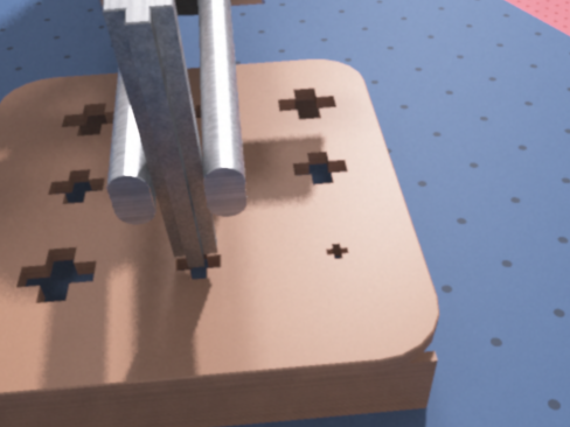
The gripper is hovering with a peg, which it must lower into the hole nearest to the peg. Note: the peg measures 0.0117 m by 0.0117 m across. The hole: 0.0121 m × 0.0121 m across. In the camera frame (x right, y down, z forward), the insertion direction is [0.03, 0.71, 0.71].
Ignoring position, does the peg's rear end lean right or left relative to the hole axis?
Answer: left
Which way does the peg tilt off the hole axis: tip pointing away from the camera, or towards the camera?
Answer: away
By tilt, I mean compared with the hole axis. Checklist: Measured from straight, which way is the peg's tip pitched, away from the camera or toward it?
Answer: The tip is pitched 13° away from the camera.
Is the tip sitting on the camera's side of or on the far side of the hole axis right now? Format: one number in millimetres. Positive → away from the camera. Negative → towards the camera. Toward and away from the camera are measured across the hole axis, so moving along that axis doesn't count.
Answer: -0.1
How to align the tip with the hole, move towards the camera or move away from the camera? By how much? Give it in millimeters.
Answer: away, 0.1 mm
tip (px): [195, 249]
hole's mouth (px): [198, 262]
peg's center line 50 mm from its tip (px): [165, 117]
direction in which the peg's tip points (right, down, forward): [0.01, 0.52, 0.85]
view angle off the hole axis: 46 degrees
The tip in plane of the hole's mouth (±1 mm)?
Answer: no
